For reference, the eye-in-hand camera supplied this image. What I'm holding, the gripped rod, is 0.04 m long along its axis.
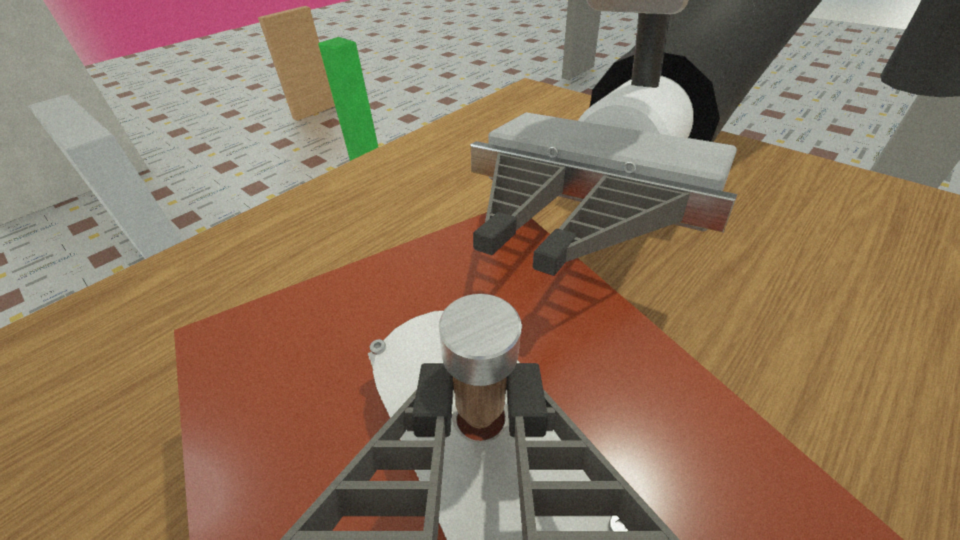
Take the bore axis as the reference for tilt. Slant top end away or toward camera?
away
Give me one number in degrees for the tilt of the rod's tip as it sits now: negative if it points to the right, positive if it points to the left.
+2°
